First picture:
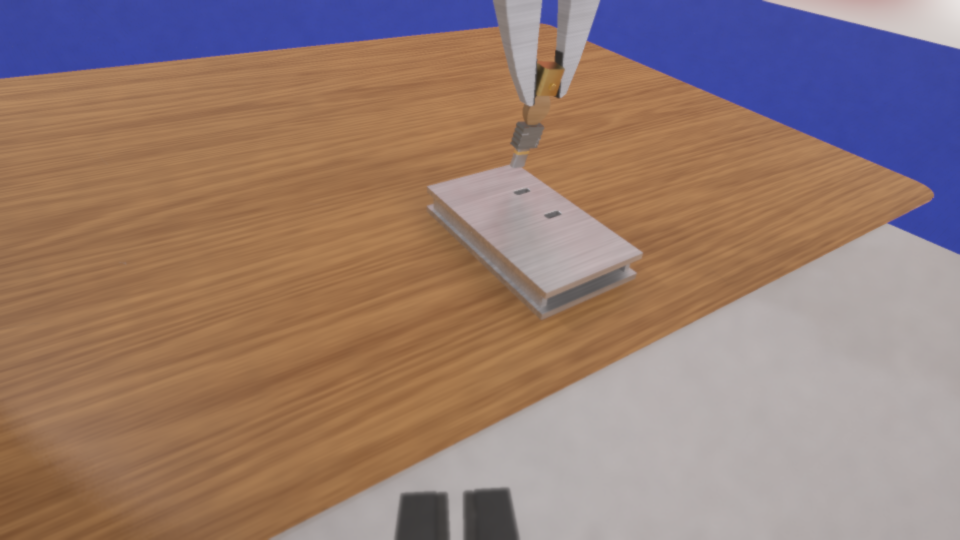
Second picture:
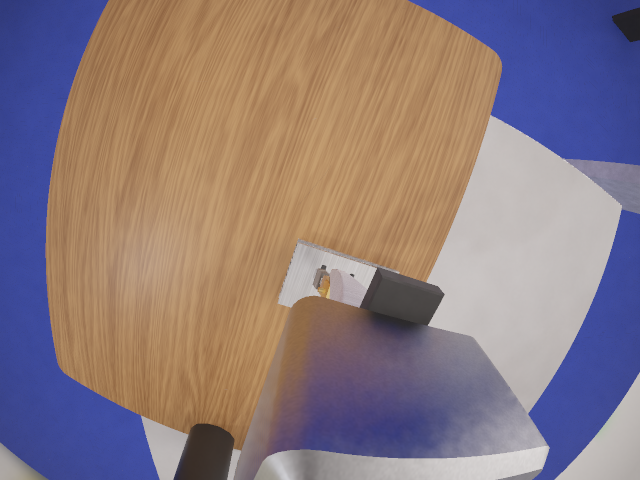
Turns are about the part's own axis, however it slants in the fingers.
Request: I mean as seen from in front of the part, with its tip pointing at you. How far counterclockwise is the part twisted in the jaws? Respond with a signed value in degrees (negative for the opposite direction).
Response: 1
